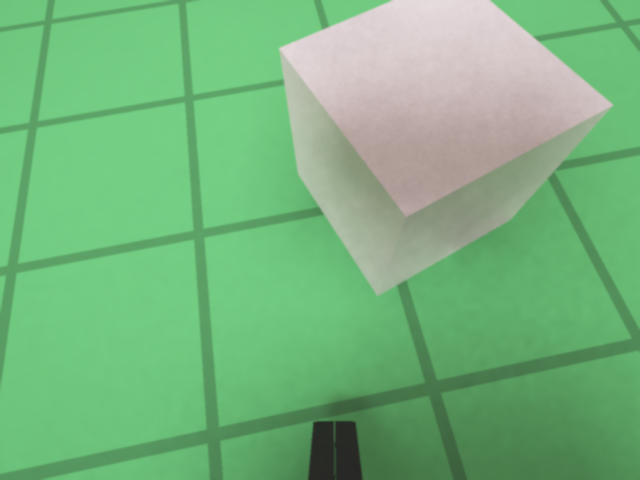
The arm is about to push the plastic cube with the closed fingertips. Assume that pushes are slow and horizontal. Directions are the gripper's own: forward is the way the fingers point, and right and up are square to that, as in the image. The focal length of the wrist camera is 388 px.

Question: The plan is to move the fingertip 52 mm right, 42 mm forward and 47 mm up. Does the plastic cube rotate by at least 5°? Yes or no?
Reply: Yes

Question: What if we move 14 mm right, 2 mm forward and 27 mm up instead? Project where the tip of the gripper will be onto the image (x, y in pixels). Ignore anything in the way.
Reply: (403, 317)

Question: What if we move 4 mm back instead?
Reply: (334, 448)
